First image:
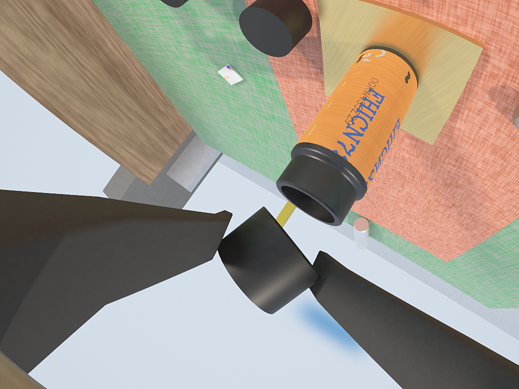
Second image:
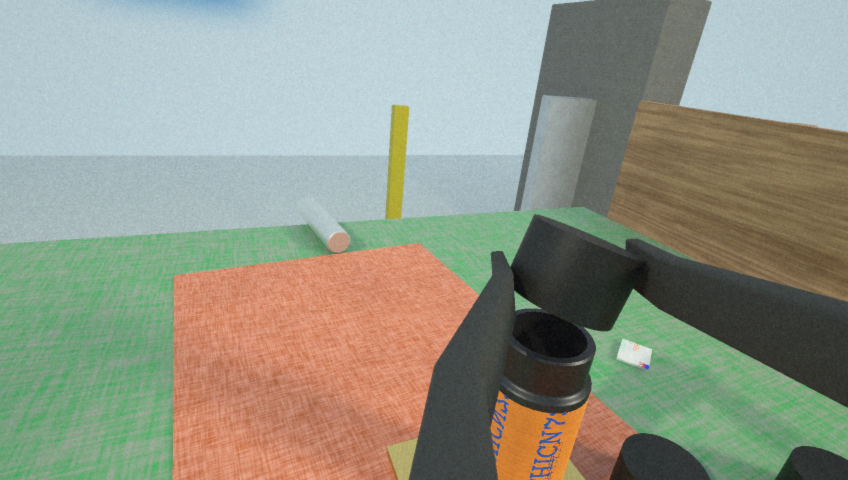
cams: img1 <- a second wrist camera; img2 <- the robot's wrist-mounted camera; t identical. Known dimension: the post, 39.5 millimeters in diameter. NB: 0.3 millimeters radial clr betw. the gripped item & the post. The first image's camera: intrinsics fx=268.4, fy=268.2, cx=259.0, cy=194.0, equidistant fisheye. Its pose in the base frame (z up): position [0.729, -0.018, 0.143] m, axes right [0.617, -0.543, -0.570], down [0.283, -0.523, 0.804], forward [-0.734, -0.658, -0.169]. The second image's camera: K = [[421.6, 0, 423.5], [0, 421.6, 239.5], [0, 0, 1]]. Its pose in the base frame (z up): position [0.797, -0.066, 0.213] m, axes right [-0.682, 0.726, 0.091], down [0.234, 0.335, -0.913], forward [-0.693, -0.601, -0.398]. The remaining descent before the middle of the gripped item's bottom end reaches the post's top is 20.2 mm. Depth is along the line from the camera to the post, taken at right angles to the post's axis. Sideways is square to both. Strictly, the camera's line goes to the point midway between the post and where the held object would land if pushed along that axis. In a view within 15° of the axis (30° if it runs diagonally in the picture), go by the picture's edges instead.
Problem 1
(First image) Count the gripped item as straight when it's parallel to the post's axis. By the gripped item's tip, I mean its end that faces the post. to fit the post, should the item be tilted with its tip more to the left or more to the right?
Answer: left
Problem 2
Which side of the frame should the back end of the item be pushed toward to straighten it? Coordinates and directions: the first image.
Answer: Right
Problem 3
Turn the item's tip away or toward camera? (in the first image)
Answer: away
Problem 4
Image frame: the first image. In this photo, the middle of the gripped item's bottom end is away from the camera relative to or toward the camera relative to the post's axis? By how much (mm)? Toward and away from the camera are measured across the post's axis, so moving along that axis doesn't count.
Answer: 6.9 mm toward
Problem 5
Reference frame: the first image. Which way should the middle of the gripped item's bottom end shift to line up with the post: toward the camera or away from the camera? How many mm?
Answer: 6.9 mm away
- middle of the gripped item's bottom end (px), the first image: (292, 241)
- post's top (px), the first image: (307, 205)
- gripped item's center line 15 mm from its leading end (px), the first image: (267, 261)
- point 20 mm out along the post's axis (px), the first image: (285, 238)
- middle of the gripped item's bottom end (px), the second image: (556, 301)
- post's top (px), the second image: (547, 333)
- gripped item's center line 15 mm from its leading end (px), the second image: (573, 266)
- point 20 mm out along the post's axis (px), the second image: (558, 292)
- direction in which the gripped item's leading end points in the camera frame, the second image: [-0.36, 0.91, 0.22]
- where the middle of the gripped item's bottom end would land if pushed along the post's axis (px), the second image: (546, 343)
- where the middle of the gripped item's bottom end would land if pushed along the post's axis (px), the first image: (315, 206)
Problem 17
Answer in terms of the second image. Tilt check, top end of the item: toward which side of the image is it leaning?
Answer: Right
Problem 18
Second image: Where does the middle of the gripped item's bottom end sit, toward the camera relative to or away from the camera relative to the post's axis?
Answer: toward
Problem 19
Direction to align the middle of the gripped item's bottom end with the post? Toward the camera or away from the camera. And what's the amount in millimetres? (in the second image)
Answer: 7.9 mm away
